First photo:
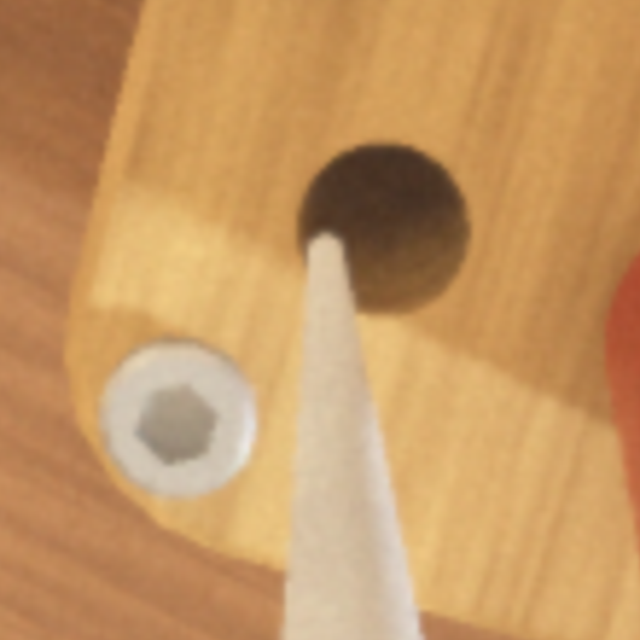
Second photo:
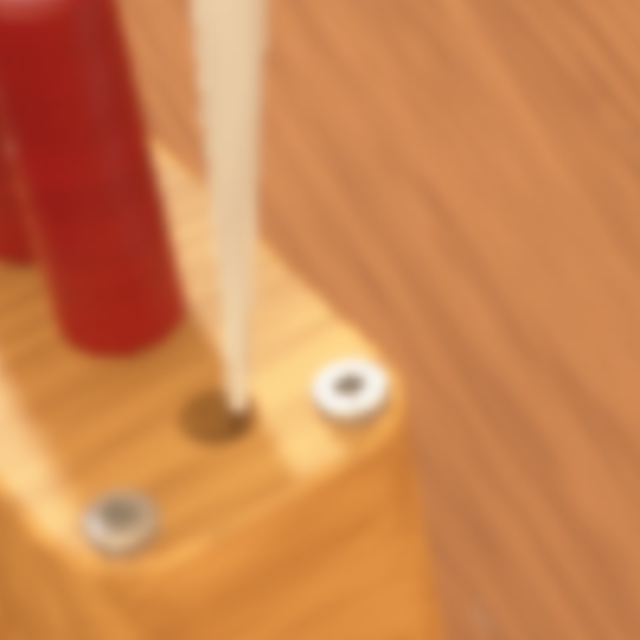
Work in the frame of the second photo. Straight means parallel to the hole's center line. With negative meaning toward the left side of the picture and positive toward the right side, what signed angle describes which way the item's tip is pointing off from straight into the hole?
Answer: -10°
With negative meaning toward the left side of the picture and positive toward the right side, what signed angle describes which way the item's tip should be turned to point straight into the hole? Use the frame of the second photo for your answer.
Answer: +10°
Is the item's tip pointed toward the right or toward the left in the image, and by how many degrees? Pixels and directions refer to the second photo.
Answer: Toward the left, 10°
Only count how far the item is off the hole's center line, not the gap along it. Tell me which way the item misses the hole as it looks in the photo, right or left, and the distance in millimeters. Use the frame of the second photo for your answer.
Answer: Right, 1.8 millimeters
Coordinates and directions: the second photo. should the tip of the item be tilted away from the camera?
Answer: yes
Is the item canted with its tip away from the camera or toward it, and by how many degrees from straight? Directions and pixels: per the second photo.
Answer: Tip toward the camera, 12°
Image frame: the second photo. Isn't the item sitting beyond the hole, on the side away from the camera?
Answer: No
